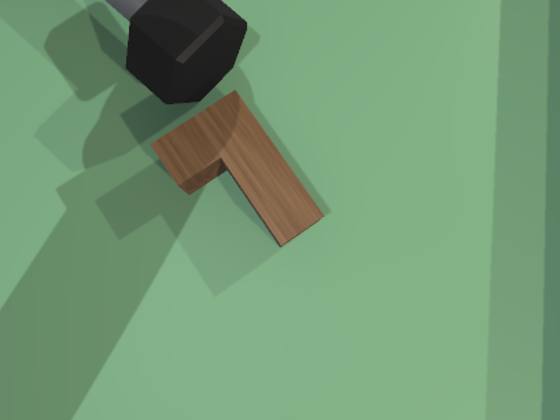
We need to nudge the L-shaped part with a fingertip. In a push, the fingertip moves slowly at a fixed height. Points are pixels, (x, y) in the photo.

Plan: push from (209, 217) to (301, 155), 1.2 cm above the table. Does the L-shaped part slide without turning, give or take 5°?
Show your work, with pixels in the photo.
In the photo, it goes mostly right.
The center of mass is at (242, 168).
The push's line passes below the center of mass.
Pushing right, below the center of mass, turns it counterclockwise.
Answer: No.
